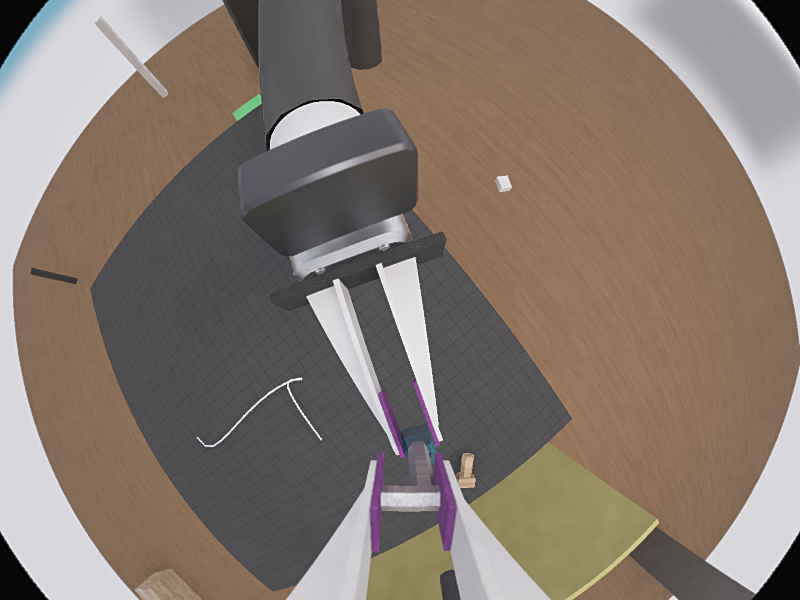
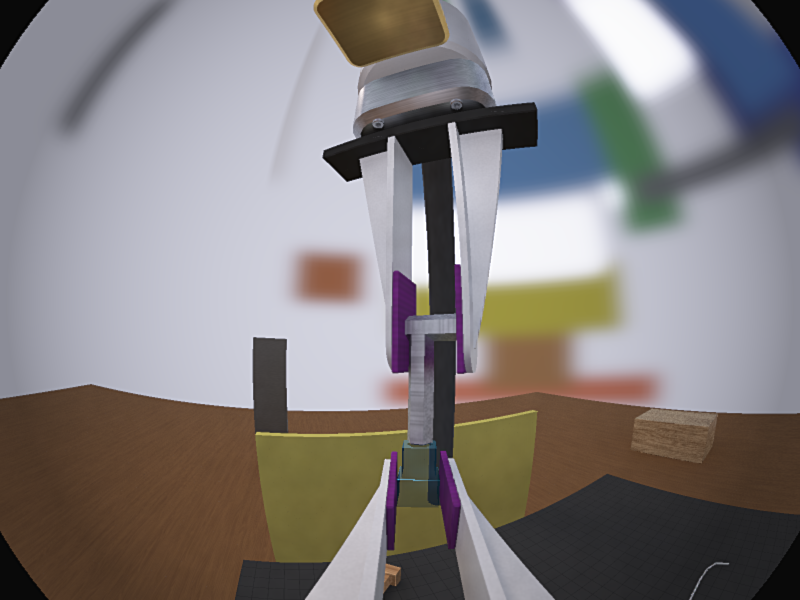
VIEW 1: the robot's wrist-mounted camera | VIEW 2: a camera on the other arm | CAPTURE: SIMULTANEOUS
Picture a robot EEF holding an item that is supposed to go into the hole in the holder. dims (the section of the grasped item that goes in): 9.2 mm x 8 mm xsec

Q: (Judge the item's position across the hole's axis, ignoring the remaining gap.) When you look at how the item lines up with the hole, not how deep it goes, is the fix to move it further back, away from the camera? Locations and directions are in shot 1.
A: Yes

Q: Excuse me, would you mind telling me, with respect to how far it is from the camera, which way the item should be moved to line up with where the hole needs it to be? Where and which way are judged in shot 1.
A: Farther from the camera

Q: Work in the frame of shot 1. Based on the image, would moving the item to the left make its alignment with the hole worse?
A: Yes

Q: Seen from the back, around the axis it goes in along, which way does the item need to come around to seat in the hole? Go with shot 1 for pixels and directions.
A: Counterclockwise

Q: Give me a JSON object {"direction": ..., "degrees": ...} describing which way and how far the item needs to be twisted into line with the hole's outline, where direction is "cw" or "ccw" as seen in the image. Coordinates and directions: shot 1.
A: {"direction": "ccw", "degrees": 18}
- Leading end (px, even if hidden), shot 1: [417, 448]
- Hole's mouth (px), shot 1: [421, 456]
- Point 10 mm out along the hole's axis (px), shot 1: [423, 467]
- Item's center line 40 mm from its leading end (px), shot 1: [424, 497]
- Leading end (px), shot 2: [419, 442]
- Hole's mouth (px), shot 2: [419, 444]
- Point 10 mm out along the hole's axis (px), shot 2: [420, 418]
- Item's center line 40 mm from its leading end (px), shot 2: [421, 330]
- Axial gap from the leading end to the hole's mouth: 2.5 mm
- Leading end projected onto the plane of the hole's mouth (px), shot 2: [419, 449]
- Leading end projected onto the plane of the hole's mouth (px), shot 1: [417, 446]
